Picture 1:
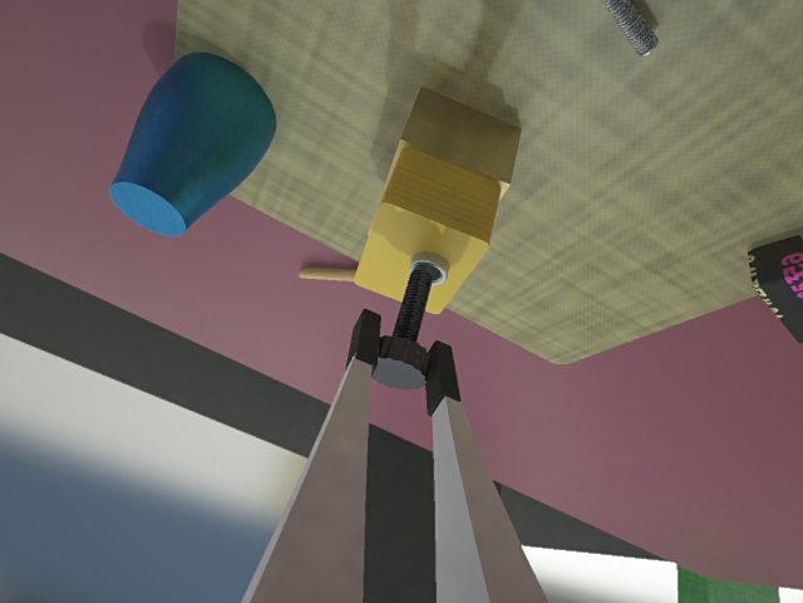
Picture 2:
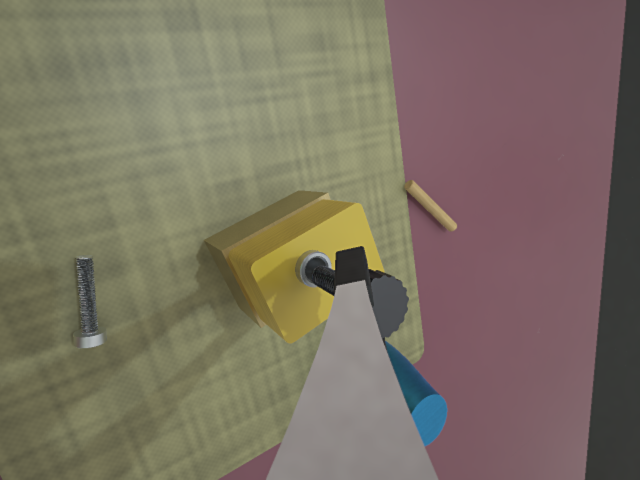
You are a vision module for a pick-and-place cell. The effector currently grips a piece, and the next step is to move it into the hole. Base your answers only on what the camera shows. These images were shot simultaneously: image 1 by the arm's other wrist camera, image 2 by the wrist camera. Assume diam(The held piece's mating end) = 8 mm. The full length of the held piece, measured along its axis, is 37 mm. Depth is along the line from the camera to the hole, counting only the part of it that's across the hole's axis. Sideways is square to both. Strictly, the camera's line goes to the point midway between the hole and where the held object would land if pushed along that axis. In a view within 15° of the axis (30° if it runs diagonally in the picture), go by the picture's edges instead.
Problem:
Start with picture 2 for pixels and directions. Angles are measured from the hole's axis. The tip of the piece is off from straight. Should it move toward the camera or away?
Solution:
toward
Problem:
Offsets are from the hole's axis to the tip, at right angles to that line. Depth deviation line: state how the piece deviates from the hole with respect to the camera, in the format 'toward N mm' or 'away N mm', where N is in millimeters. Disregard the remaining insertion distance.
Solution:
away 1.2 mm
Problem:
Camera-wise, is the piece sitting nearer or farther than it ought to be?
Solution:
farther
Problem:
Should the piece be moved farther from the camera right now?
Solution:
No
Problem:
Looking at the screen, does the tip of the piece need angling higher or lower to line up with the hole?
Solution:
Lower
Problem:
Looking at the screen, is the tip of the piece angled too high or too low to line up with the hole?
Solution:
Too high
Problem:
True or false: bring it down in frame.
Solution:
False
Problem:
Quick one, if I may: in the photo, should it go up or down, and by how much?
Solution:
Up, 1.3 mm
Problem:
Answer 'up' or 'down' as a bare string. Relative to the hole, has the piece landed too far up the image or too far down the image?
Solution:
down
